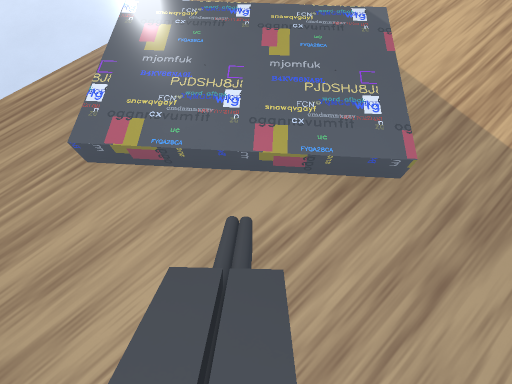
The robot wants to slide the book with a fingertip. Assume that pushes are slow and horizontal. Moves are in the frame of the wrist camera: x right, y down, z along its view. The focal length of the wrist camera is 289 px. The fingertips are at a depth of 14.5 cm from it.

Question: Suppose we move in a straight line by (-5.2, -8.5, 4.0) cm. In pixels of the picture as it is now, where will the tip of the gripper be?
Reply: (162, 93)

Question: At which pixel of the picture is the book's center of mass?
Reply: (248, 78)

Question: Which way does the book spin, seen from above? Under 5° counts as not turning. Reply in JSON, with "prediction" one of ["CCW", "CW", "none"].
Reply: {"prediction": "CW"}

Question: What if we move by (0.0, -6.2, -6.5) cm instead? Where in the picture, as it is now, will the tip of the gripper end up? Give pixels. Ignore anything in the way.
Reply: (225, 44)
